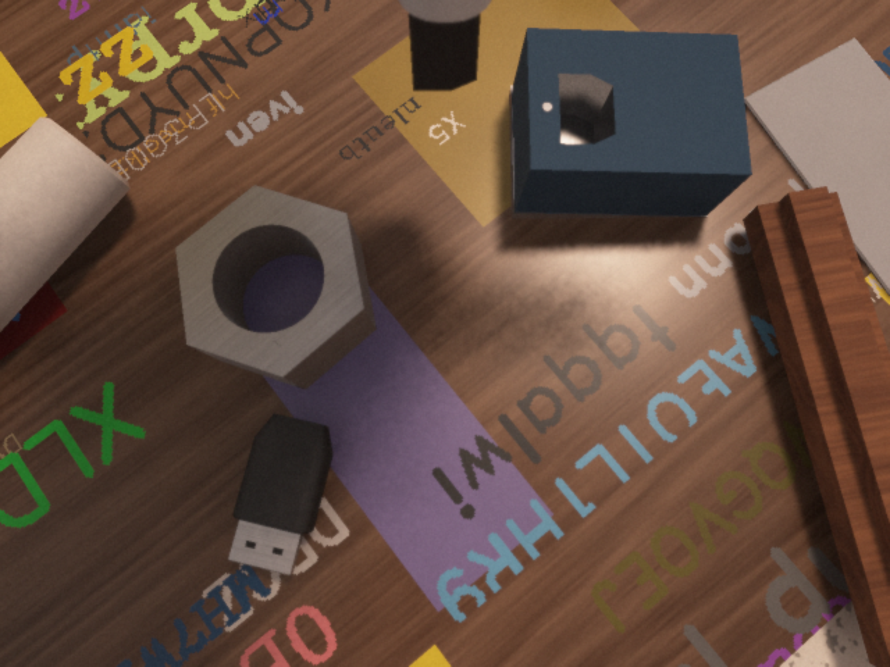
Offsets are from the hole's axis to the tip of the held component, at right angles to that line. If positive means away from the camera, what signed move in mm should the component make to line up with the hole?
+12.5 mm
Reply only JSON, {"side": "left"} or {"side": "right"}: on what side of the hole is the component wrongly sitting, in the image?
{"side": "left"}
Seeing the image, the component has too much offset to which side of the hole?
The left
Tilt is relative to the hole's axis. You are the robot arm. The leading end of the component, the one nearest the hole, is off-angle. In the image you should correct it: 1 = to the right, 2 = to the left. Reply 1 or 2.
2
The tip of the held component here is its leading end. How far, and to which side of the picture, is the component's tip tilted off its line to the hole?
5° to the right
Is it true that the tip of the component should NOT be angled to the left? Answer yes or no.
no
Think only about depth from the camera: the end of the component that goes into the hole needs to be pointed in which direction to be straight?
Away from the camera
